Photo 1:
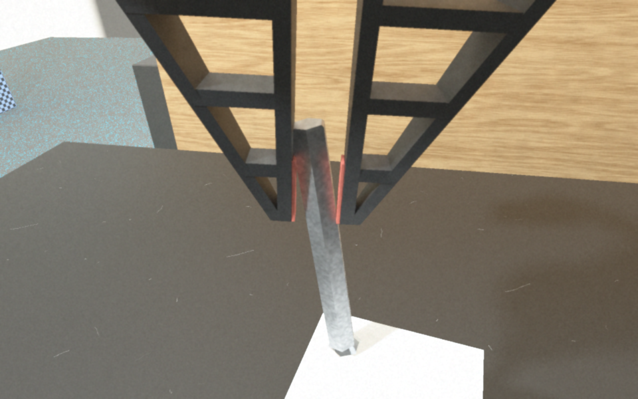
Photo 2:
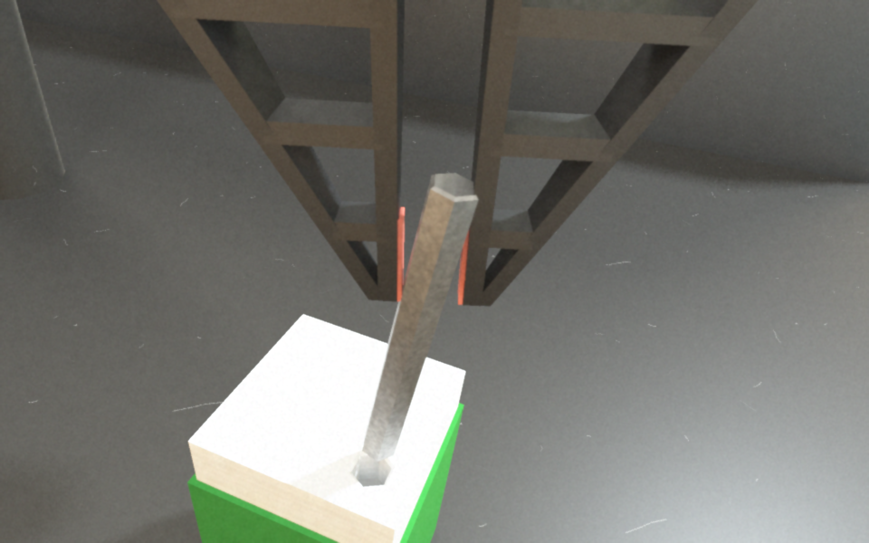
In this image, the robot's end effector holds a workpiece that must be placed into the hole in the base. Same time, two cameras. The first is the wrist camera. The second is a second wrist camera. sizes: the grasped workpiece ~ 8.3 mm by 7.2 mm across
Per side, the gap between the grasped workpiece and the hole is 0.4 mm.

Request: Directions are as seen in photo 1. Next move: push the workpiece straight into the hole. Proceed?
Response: No. Tilt the workpiece's upper end 6 degrees to the right and 2 degrees toward the viewer, pivoting on its tip. Twist it 18 degrees clockwise, as seen from its upper end. Shift the workpiece 0.8 mm to the right and 2.8 mm away from the viewer. Then slide it straight in.
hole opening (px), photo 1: [344, 343]
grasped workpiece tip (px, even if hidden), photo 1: [342, 341]
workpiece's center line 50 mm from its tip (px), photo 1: [318, 196]
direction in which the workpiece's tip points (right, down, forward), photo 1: [0.14, 0.85, 0.50]
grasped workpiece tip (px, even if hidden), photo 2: [378, 446]
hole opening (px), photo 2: [371, 468]
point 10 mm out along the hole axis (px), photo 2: [374, 440]
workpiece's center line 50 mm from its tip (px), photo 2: [428, 276]
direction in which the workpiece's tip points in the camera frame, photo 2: [-0.23, 0.76, 0.61]
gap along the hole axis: 4.4 mm
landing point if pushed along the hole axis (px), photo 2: [377, 458]
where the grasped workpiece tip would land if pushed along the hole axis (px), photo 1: [342, 350]

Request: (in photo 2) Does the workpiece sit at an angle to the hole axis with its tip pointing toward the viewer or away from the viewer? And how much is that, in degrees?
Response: away, 2 degrees

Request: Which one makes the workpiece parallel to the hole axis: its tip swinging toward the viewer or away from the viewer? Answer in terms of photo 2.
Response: toward
